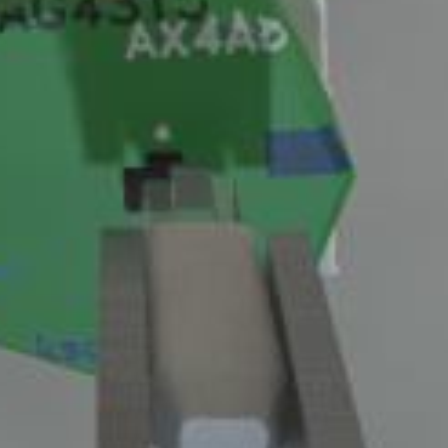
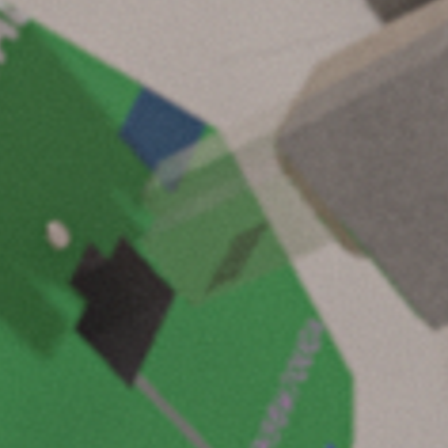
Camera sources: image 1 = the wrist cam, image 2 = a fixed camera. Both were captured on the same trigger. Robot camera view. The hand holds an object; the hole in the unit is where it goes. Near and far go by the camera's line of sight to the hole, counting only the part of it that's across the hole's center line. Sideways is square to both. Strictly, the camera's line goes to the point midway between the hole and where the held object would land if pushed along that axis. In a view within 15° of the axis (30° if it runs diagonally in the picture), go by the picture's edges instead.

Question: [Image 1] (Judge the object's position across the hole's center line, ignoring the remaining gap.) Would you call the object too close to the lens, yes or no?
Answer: Yes
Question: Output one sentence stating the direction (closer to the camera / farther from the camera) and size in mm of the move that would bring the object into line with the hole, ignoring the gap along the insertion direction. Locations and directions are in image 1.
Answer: Move it 2.0 mm farther from the camera.
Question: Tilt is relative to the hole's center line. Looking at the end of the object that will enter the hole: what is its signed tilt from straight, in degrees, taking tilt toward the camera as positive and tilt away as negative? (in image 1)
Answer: 2°
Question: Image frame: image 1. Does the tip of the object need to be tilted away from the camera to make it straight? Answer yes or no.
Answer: yes
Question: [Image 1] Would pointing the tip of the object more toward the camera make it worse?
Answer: Yes
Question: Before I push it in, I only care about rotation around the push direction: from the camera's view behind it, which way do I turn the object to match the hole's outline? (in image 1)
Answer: Counterclockwise
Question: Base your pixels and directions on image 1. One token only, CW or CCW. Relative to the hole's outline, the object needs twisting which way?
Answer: CCW
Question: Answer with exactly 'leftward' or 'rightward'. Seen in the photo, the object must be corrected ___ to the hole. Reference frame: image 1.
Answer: leftward
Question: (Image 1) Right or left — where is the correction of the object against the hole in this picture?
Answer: Left
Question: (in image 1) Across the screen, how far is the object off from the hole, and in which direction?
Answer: 2.8 mm to the right
